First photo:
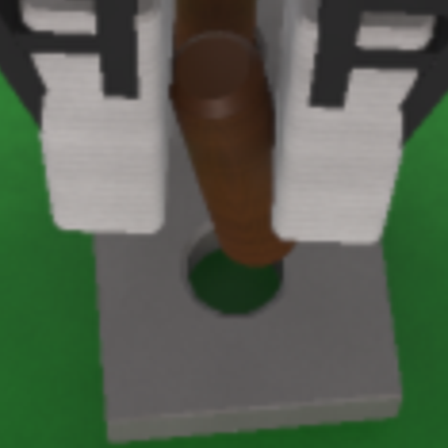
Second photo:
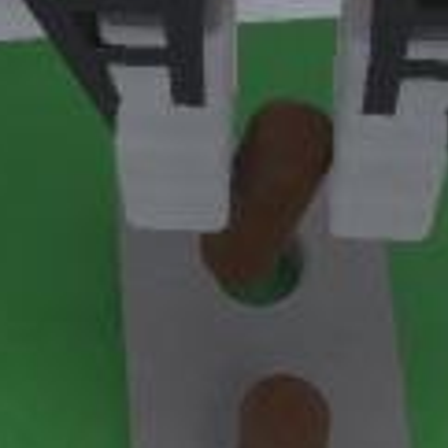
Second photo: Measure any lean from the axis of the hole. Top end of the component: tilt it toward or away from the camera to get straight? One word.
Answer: away

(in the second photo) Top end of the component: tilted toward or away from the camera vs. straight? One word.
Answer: toward

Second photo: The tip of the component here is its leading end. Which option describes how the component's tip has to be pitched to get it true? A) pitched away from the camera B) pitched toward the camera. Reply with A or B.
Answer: B

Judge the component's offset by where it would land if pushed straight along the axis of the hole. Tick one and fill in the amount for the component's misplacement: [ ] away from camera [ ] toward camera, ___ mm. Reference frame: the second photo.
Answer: Toward camera, 1 mm

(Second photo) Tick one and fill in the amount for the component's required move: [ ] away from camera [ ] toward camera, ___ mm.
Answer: Away from camera, 1 mm

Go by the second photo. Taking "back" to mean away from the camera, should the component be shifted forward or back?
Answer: back

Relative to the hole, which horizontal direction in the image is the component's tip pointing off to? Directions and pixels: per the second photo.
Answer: Left

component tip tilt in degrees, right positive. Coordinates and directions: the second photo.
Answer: -10

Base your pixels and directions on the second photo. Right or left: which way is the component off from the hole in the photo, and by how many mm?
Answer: Left, 3 mm
